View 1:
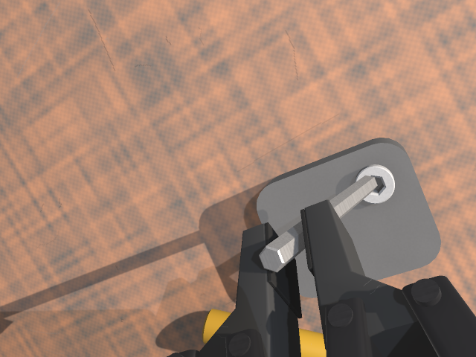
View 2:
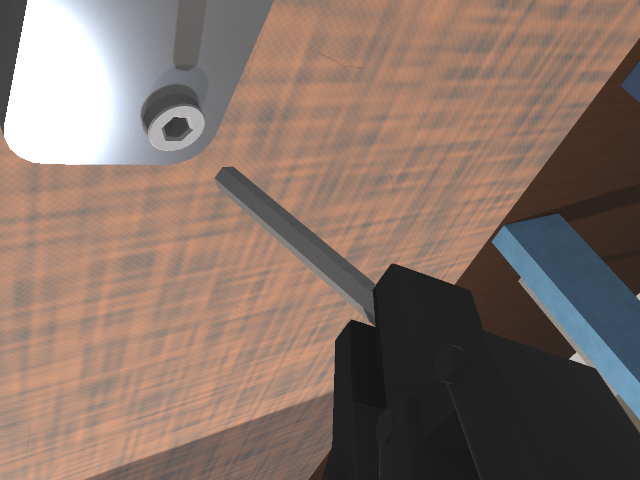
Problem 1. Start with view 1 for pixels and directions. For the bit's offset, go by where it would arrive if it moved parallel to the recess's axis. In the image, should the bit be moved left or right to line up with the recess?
Right
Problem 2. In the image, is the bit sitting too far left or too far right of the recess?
Left
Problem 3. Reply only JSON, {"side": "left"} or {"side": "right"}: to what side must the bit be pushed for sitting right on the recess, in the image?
{"side": "right"}
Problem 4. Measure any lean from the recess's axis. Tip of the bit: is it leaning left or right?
Right.
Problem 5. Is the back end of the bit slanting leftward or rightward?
It slants leftward.
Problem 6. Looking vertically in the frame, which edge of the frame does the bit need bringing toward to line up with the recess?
The bottom edge
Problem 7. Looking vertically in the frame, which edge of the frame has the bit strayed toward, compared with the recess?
The top edge
